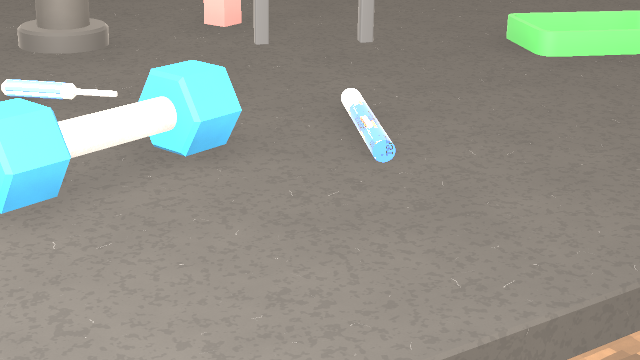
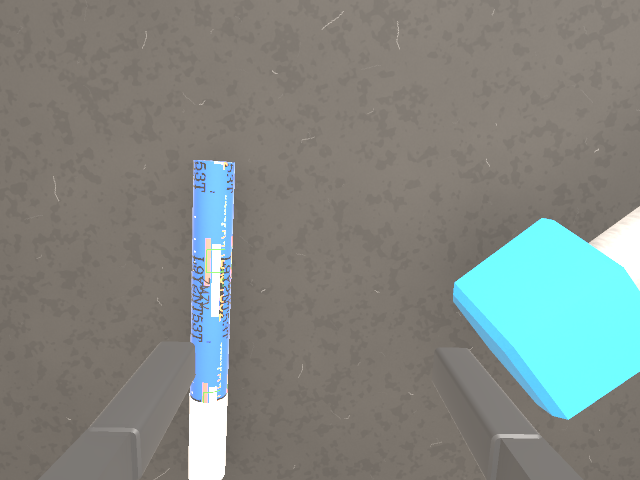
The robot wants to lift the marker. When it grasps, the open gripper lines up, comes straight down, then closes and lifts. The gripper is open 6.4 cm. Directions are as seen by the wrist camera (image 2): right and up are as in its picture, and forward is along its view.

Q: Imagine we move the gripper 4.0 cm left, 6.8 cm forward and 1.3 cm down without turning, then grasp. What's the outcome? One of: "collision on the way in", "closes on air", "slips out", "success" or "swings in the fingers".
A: success

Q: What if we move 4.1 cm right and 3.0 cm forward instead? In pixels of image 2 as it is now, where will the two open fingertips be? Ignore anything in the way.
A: [342, 335] and [528, 339]

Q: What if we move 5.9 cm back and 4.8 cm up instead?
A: [62, 119] and [550, 136]

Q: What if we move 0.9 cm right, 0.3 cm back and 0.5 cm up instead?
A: [226, 344] and [468, 349]

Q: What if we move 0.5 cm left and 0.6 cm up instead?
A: [177, 339] and [414, 344]
